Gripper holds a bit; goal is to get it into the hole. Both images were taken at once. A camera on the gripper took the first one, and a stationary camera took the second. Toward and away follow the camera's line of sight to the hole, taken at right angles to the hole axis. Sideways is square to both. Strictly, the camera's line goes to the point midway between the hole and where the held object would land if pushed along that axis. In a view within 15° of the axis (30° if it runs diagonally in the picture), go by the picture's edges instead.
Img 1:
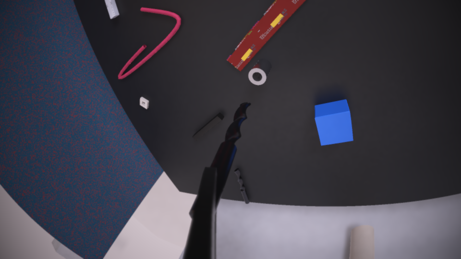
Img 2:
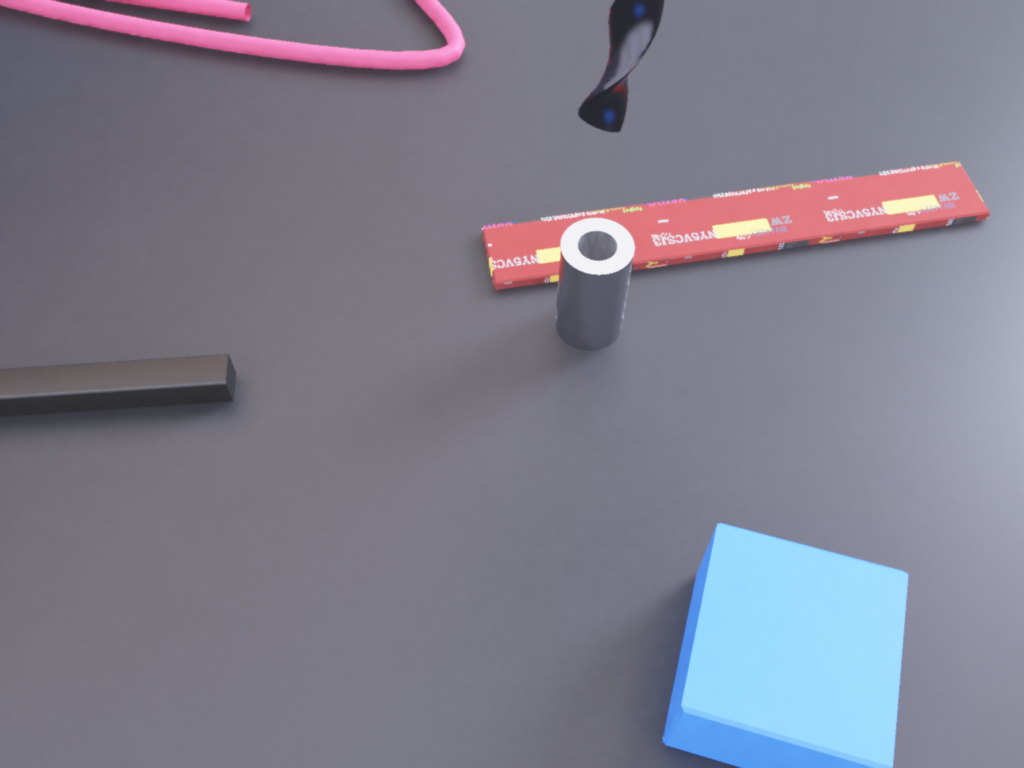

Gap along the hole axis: 53.6 mm

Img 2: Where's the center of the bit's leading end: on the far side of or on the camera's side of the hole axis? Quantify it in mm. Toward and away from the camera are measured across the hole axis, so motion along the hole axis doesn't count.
7.0 mm to the camera's side

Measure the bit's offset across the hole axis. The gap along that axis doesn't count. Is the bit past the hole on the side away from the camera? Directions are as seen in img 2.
No
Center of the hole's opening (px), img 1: (257, 76)

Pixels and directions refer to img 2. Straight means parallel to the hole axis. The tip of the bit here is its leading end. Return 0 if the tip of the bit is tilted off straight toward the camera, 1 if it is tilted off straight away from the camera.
0

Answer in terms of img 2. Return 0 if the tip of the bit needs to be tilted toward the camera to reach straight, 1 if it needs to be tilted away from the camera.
1
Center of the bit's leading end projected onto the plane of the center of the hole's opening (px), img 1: (258, 82)
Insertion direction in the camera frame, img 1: [0.35, -0.60, 0.72]

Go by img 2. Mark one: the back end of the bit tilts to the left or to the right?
right
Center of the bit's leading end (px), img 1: (245, 104)
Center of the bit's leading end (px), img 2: (599, 121)

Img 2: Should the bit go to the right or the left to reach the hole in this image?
The right

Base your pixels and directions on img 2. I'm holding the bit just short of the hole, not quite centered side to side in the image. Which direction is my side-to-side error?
Leftward.
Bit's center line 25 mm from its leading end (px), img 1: (240, 116)
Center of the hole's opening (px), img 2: (597, 245)
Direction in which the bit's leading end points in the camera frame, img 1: [0.22, -0.51, 0.83]
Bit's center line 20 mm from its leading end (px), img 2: (621, 55)
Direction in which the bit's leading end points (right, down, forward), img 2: [-0.19, 0.55, 0.82]
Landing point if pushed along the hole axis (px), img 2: (584, 262)
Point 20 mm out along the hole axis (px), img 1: (252, 83)

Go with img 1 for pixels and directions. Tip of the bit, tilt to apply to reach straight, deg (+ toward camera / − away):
10°

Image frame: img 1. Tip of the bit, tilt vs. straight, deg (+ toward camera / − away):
-10°
